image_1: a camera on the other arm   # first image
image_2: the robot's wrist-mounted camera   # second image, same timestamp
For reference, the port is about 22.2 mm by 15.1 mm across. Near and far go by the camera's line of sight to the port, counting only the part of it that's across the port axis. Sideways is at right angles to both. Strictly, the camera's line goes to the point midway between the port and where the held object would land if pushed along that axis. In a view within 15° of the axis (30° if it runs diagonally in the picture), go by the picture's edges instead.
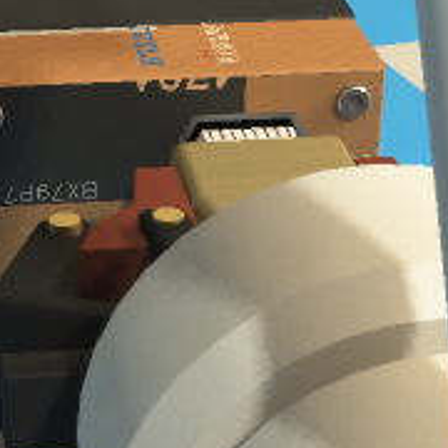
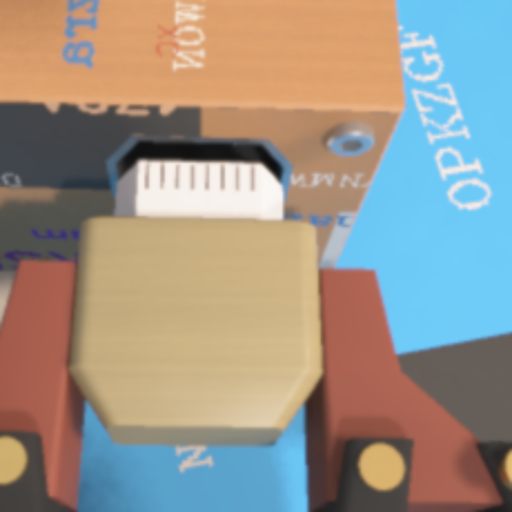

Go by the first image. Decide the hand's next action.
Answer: It's lined up and straight, so slide it straight in.
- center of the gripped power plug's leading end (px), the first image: [245, 167]
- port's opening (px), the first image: [242, 160]
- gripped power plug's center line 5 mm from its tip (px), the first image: [251, 180]
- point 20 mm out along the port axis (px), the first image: [266, 215]
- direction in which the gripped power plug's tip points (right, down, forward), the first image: [-0.11, -0.41, 0.90]
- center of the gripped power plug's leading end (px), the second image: [199, 188]
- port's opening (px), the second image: [200, 170]
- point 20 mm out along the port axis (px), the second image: [196, 314]
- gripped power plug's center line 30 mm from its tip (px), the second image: [195, 416]
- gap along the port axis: 2.6 mm
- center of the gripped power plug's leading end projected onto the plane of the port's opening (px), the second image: [200, 170]
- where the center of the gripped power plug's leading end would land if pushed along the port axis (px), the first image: [242, 161]
